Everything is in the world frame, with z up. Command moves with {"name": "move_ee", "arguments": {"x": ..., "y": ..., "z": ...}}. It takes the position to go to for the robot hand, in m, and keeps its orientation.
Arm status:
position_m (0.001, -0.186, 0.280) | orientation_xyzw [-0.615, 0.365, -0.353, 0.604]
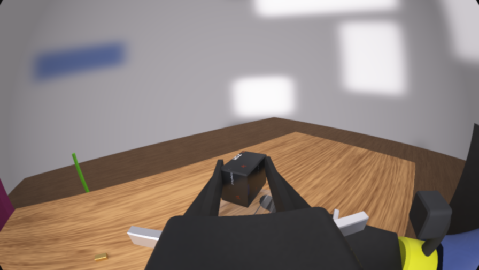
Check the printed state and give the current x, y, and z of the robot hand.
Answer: (0.001, -0.186, 0.280)
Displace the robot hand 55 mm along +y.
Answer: {"name": "move_ee", "arguments": {"x": 0.001, "y": -0.131, "z": 0.280}}
